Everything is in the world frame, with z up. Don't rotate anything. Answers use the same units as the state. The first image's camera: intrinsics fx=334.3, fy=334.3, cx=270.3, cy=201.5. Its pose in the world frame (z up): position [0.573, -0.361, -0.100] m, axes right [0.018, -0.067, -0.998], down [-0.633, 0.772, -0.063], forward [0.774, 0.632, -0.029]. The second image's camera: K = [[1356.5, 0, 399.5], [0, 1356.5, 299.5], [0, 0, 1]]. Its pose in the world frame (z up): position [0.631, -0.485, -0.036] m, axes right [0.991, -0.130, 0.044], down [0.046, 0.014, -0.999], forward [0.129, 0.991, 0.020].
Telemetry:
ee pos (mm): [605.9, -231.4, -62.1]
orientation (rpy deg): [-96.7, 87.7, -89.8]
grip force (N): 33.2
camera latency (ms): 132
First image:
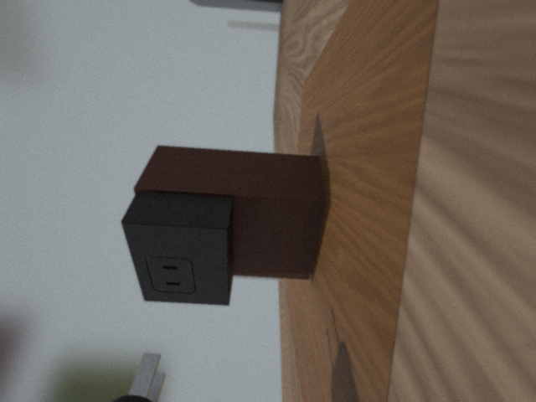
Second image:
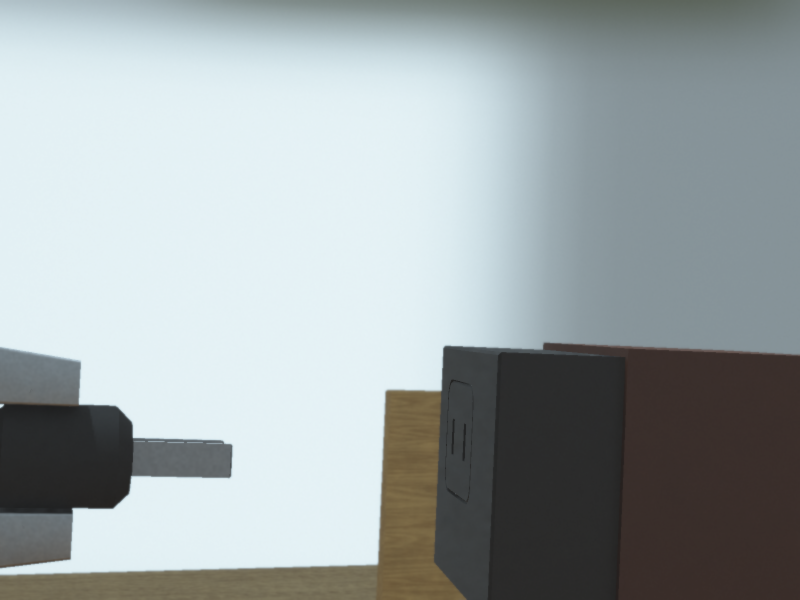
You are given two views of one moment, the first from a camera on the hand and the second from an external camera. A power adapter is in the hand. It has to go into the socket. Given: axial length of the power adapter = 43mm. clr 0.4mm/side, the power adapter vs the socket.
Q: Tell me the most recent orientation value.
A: [-96.7, 87.7, -89.8]
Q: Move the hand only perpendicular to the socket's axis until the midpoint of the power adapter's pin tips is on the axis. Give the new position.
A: [605.9, -228.8, -57.3]
